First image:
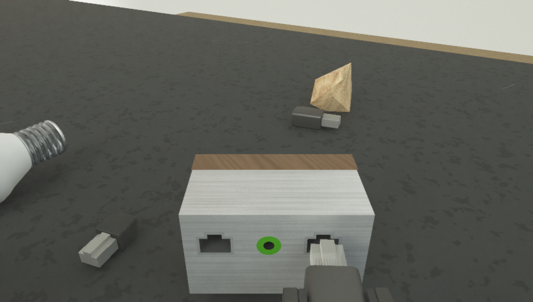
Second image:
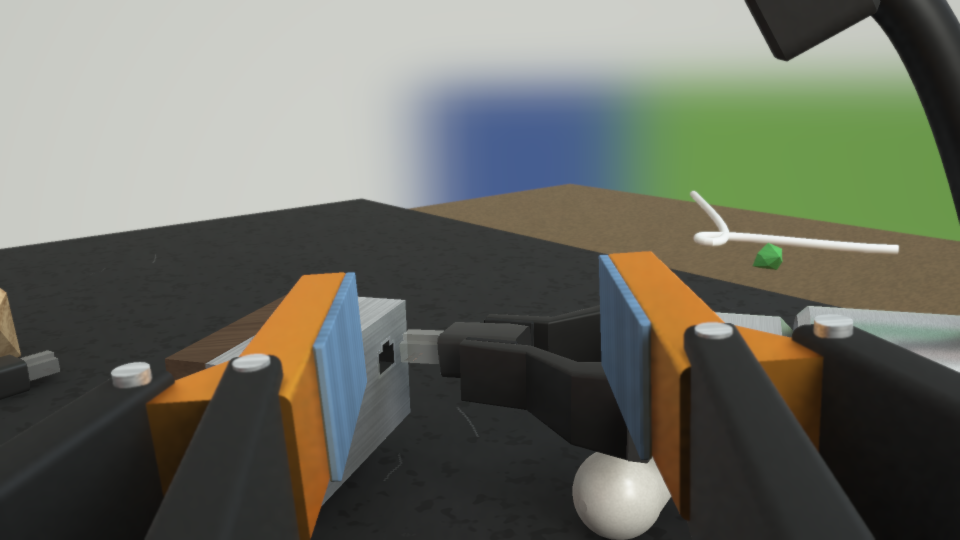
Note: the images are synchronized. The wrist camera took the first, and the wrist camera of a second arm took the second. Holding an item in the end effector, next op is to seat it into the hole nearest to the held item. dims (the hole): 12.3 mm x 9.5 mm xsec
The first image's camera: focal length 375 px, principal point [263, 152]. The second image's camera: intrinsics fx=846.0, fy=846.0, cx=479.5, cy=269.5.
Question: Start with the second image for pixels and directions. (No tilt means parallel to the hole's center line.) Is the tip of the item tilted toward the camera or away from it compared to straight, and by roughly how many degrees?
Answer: Away from the camera, 3.7°

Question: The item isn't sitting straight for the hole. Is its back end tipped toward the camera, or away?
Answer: Toward

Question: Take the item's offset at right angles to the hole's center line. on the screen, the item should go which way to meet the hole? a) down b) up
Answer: a

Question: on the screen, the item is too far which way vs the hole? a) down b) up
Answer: b

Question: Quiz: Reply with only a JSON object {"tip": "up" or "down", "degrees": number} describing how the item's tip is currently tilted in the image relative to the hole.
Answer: {"tip": "down", "degrees": 2.2}

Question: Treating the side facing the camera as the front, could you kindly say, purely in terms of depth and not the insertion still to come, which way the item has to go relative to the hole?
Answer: Toward the back

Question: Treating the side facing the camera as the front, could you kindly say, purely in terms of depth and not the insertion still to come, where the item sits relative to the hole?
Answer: In front of it
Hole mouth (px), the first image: [322, 245]
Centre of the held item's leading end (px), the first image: [325, 250]
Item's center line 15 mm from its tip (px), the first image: [330, 281]
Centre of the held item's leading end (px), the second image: [407, 347]
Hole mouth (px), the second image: [386, 358]
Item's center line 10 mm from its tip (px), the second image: [434, 348]
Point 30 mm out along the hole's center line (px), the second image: [470, 366]
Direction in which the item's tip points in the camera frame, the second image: [-0.94, -0.01, 0.35]
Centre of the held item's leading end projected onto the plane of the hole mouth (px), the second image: [385, 345]
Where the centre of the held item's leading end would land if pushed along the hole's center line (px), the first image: [322, 236]
